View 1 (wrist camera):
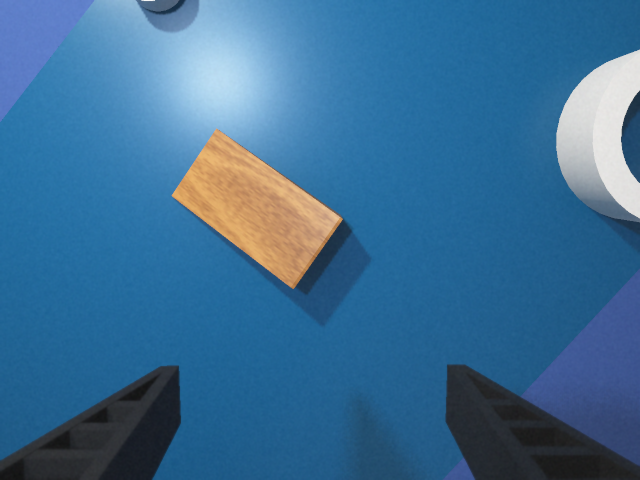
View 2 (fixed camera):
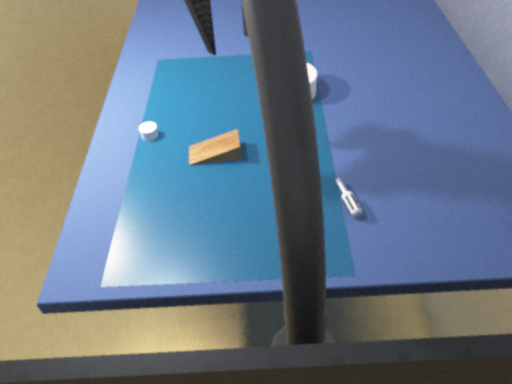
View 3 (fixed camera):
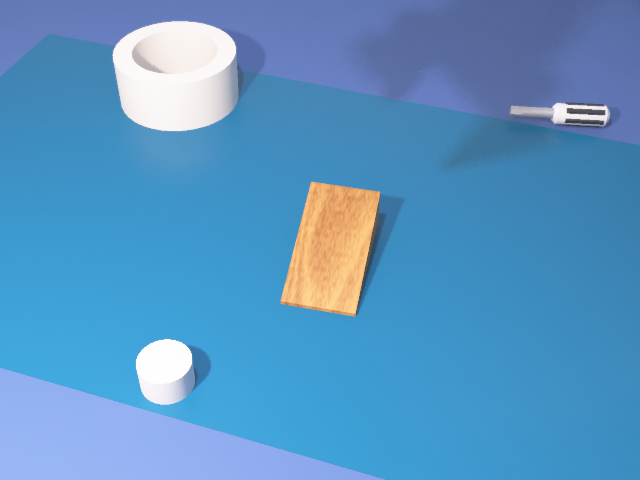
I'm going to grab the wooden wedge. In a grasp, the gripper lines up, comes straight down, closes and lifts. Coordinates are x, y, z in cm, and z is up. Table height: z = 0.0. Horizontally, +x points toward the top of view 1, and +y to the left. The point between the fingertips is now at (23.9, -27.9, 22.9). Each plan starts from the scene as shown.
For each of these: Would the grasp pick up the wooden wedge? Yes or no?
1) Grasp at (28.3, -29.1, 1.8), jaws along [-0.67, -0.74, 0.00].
No
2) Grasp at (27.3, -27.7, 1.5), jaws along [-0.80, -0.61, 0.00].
No
